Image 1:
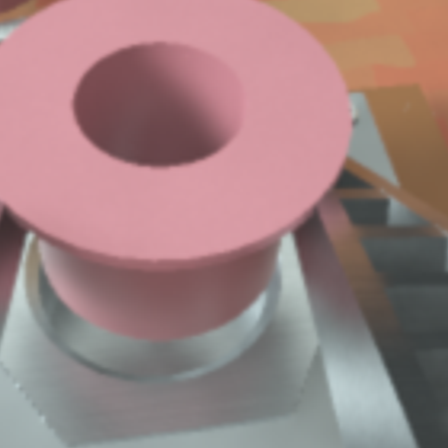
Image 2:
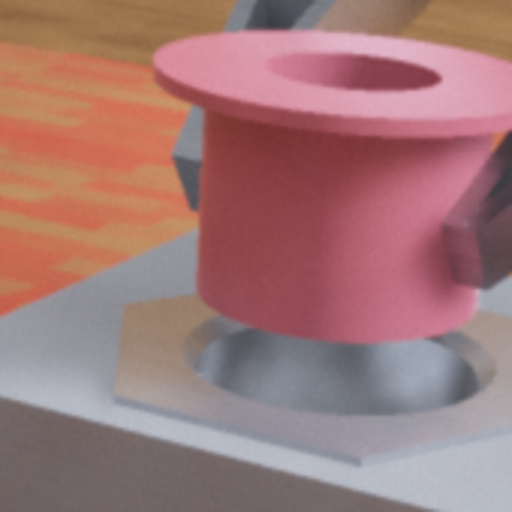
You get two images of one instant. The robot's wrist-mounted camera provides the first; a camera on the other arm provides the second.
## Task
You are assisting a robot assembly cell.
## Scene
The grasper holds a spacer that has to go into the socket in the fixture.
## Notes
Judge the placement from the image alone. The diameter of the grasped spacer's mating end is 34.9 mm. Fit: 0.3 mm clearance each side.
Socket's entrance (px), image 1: (152, 267)
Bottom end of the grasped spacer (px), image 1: (160, 236)
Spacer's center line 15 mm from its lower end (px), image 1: (160, 169)
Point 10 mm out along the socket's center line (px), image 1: (152, 227)
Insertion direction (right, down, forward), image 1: [0.00, 0.63, 0.78]
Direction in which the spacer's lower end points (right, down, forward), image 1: [0.00, 0.63, 0.78]
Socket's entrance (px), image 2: (340, 355)
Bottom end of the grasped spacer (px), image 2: (337, 293)
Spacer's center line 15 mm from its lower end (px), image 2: (345, 176)
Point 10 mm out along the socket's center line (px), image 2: (345, 279)
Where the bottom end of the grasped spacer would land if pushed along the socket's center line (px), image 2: (332, 352)
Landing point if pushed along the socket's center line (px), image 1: (160, 266)
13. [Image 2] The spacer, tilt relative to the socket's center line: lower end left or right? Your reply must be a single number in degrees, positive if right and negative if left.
0
